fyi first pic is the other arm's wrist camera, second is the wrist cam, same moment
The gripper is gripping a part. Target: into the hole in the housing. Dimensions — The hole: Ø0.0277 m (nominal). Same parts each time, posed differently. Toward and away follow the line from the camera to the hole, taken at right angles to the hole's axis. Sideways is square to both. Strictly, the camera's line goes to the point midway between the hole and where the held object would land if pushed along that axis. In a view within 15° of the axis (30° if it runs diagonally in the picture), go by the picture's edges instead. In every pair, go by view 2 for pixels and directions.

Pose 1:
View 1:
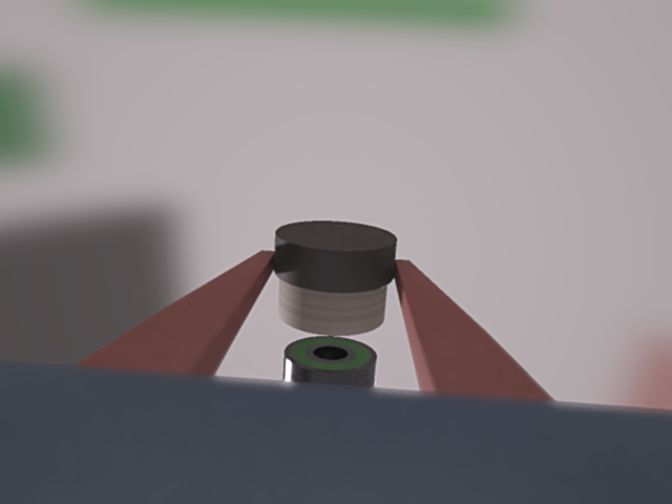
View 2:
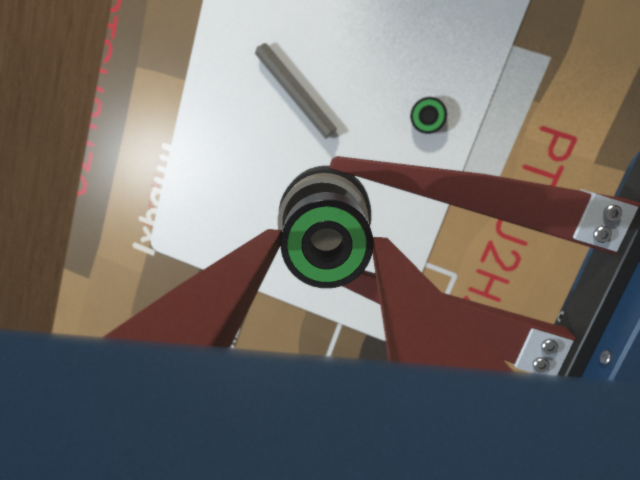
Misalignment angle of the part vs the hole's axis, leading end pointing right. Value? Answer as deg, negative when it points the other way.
-4
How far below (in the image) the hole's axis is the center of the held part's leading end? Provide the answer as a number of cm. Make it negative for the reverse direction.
0.10

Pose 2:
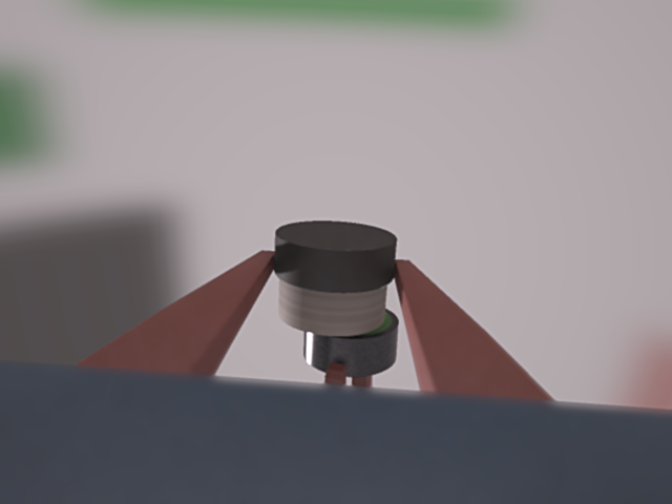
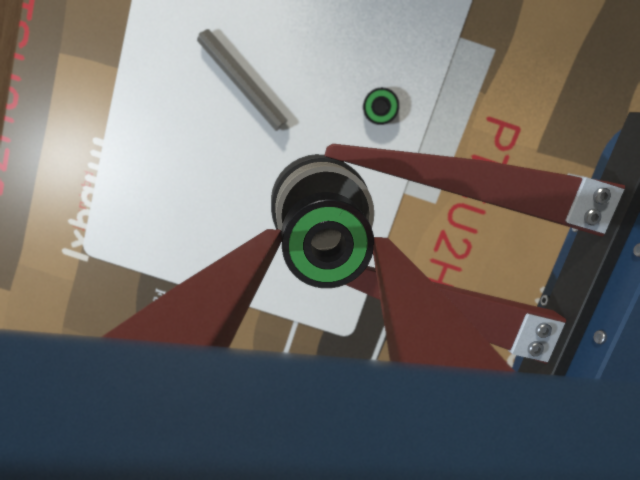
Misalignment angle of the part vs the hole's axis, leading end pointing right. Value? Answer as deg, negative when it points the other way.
2
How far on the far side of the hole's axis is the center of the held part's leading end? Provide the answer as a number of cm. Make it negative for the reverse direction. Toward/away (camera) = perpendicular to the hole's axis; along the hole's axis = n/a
0.52

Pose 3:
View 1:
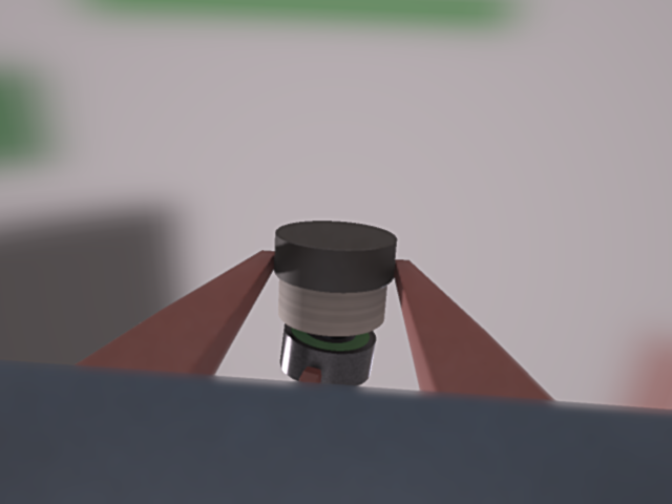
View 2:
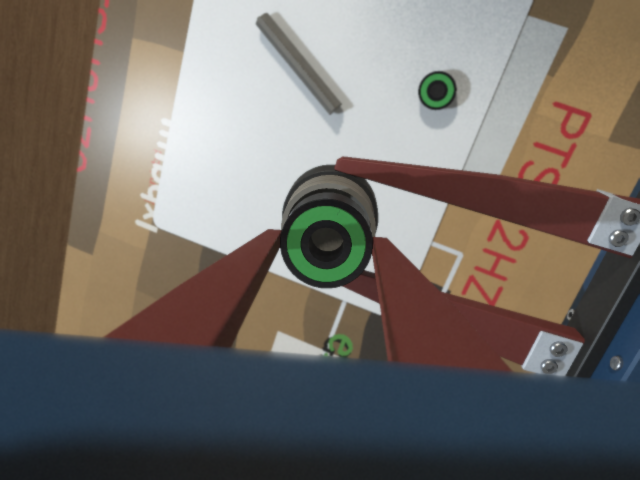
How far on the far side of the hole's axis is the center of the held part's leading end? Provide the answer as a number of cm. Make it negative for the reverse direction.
0.00

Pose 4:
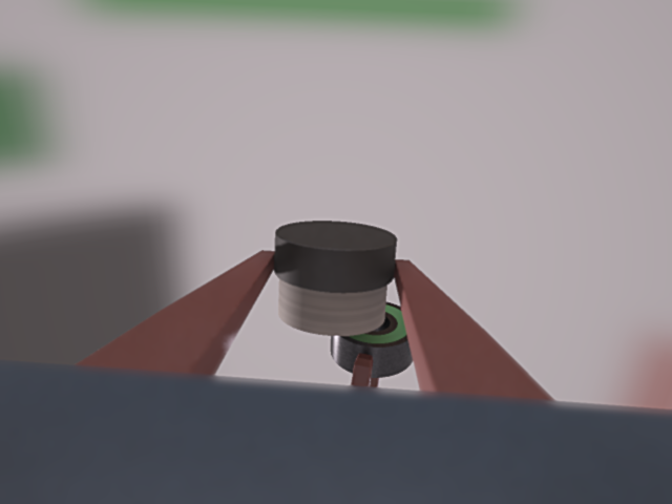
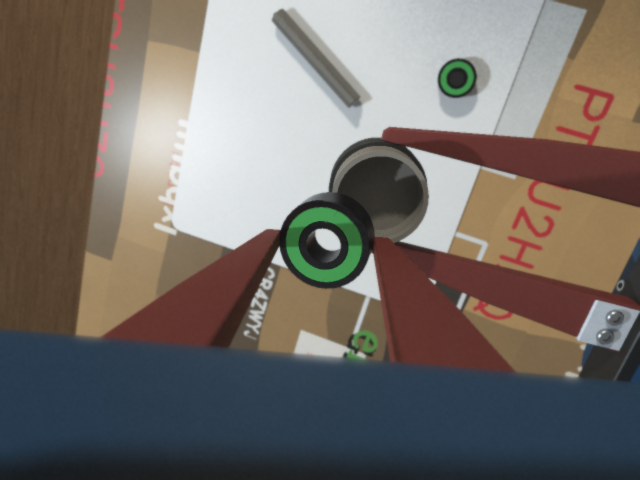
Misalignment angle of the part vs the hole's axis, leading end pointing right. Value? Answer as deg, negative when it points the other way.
10
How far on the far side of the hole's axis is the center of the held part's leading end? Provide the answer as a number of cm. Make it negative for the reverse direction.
0.90
